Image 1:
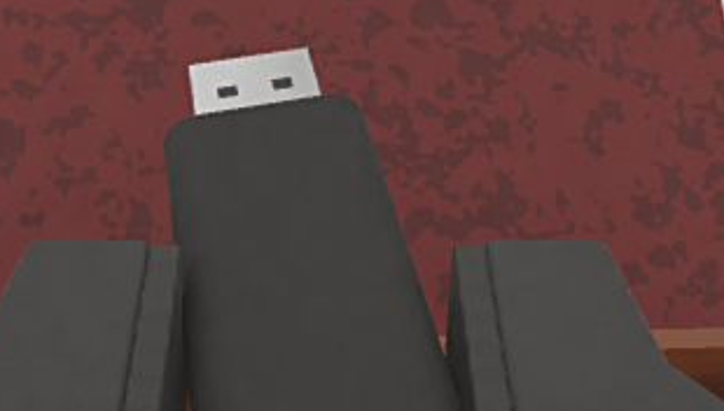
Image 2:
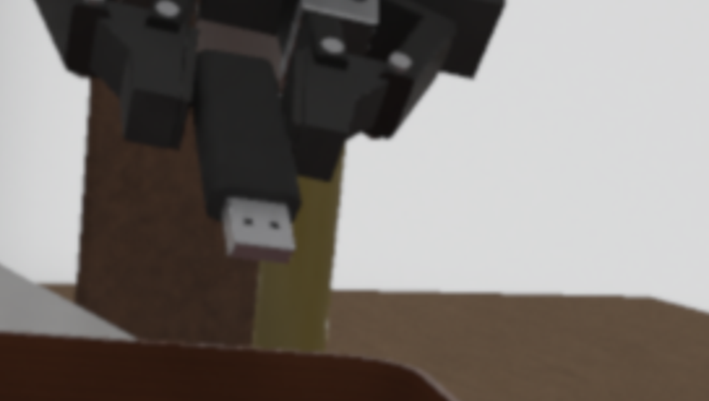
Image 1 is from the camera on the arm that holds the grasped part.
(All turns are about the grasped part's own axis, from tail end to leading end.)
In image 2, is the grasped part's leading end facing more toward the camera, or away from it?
toward
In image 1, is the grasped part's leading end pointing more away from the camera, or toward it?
away
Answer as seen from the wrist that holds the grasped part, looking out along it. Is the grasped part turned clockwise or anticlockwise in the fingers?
anticlockwise
